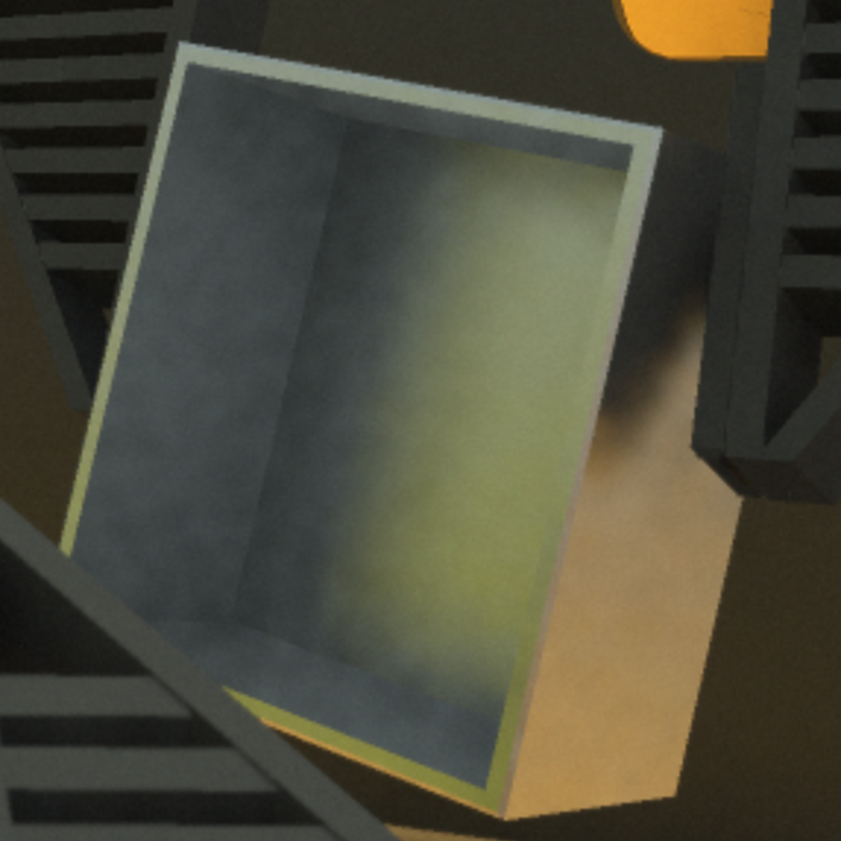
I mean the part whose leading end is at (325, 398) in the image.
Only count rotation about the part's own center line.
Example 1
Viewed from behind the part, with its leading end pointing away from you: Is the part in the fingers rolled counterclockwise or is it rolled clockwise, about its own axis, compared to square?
counterclockwise
